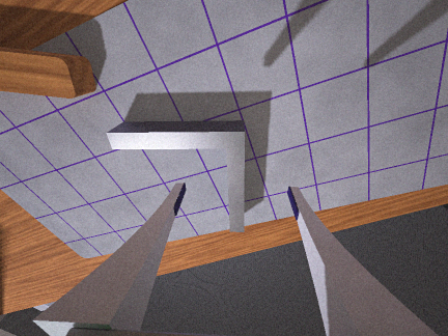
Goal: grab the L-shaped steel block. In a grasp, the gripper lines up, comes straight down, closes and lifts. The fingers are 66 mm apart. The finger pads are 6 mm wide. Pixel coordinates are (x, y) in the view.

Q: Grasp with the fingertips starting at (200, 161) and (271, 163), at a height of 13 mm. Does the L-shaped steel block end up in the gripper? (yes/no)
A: yes
